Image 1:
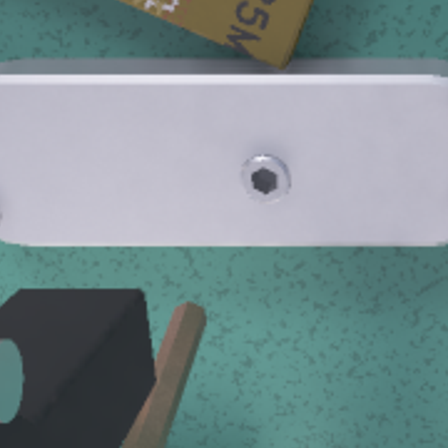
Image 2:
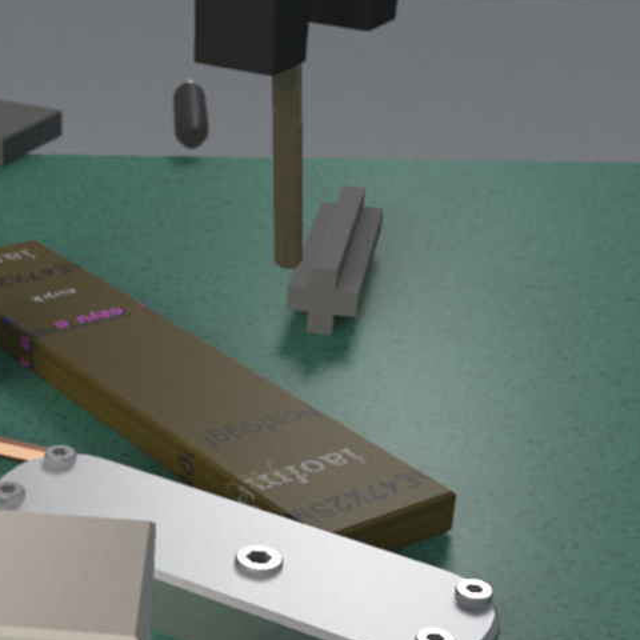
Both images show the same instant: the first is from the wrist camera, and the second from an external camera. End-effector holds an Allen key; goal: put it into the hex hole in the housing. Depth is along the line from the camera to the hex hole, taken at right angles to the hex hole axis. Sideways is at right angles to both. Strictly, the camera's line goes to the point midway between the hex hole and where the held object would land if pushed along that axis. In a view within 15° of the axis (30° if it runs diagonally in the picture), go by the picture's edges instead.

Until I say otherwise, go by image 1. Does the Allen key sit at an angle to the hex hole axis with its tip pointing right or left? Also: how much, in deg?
left, 5°

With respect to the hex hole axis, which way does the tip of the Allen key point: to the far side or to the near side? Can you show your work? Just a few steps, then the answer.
If it were straight, the Allen key would be seen about 29° from end-on
It's seen about 38° from end-on
Its rear end leans 38 - 29 = 9° to the far side, so its tip points to the near side
So: near side

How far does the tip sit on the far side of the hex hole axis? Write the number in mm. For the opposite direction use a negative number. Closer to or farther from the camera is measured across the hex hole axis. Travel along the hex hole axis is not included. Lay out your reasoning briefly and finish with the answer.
Image 1: tip at (191, 313), hex hole at (264, 180)
Image 2: tip at (288, 263), hex hole at (259, 557)
Let g be the gap along the axis, d the offset away from image 1's camera, and s the offset to the right in image 1
s ≈ -0.1 mm
In image 1 it looks 16.5 mm out along the axis: 0.38 g + 0.92 d = 16.5
In image 2 it looks 39.3 mm out along the axis: 0.85 g - 0.3 d - 0.44 s = 39.3
Solving: g = 45.8 mm, d = -1.0 mm
So: -1.0
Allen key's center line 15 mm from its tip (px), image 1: (159, 401)
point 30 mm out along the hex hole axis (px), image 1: (218, 264)
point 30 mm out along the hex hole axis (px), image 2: (273, 371)
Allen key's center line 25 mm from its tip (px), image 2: (287, 92)
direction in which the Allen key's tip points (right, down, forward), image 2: [0.08, 0.83, 0.55]
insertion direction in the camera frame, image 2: [-0.02, 0.91, 0.42]
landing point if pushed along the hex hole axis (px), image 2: (265, 555)
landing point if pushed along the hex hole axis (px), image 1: (267, 174)

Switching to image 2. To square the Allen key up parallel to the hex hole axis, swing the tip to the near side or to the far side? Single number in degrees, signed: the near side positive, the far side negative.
10

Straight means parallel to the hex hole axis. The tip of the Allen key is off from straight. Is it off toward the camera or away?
away

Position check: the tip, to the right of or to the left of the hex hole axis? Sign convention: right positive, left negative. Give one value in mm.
0.9

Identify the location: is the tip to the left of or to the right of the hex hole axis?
right
